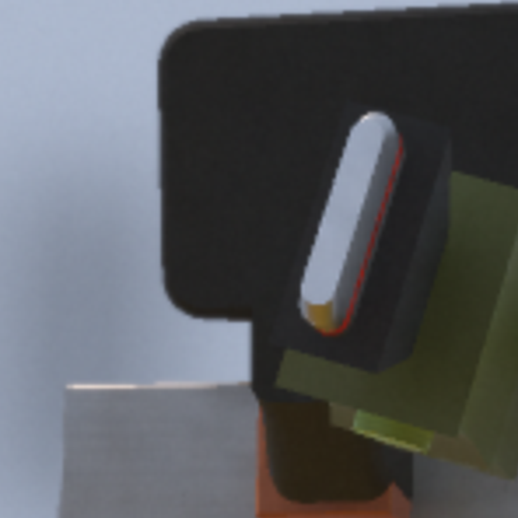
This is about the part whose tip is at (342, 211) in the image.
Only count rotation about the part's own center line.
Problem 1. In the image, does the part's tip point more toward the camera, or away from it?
toward
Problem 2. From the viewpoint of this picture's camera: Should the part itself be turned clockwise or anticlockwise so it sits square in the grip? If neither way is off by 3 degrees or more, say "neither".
anticlockwise
